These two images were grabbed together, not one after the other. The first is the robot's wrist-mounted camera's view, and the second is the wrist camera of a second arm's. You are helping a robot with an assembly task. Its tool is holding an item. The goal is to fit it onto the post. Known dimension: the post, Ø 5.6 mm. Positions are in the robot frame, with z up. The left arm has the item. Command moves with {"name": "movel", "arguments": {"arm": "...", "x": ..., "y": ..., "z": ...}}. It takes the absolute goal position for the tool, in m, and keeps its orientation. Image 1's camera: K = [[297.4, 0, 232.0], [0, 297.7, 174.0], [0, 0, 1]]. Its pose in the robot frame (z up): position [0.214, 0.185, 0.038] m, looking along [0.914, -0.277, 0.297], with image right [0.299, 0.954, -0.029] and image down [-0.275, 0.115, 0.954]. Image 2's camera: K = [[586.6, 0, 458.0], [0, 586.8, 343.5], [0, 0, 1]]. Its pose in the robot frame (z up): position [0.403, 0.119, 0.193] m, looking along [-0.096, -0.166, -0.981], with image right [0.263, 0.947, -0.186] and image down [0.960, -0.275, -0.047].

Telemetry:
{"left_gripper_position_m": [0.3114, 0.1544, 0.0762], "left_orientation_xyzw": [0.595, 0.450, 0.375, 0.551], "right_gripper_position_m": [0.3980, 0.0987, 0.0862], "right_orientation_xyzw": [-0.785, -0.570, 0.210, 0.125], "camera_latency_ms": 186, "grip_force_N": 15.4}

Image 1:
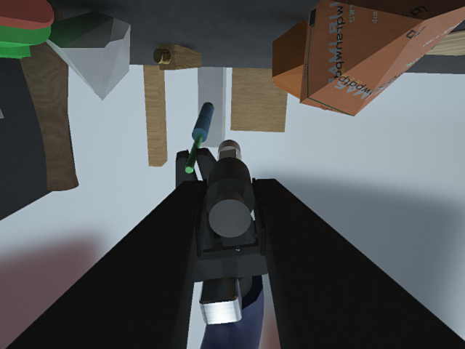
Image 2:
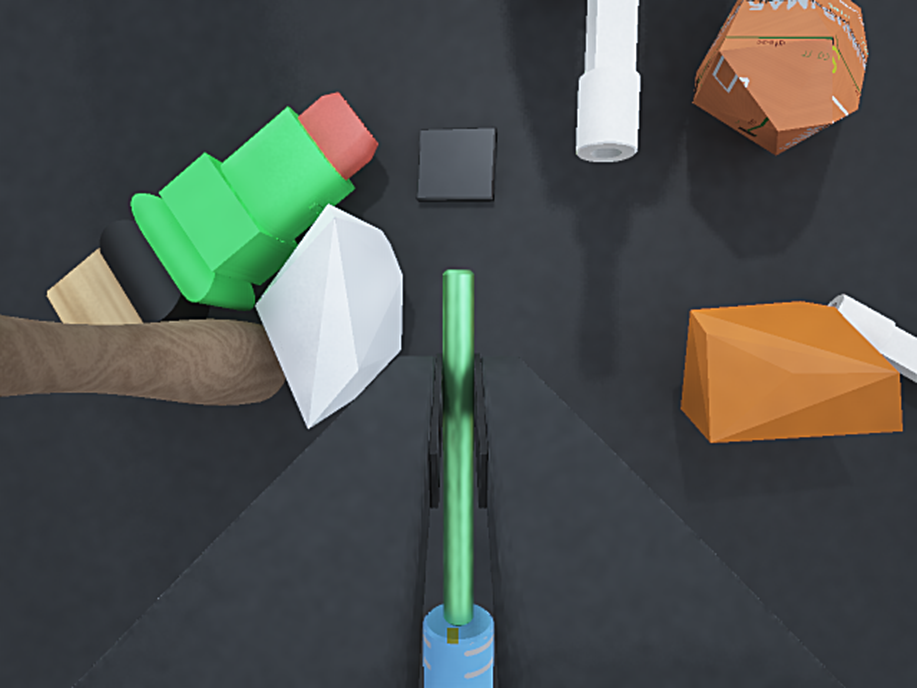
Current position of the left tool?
[0.3114, 0.1544, 0.0762]

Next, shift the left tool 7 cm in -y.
{"name": "movel", "arguments": {"arm": "left", "x": 0.3114, "y": 0.0844, "z": 0.0762}}
